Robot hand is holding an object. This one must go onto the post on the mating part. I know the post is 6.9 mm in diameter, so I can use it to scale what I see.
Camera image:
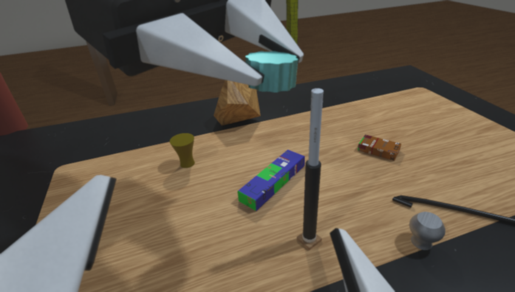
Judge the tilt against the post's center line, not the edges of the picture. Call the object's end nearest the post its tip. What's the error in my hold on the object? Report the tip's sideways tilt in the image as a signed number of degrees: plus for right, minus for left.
-4°

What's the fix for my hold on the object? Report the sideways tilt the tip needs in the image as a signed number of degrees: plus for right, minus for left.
4°

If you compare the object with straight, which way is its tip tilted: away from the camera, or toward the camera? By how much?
Toward the camera, 5 degrees

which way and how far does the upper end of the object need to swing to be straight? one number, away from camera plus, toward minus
-5°

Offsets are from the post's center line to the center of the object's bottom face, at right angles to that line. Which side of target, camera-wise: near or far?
Near.

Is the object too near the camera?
Yes

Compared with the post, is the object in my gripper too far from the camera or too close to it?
It's too close to the camera.

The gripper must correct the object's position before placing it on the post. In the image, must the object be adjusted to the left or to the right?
To the right

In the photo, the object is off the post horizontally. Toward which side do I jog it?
The right side

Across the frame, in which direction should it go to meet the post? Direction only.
right
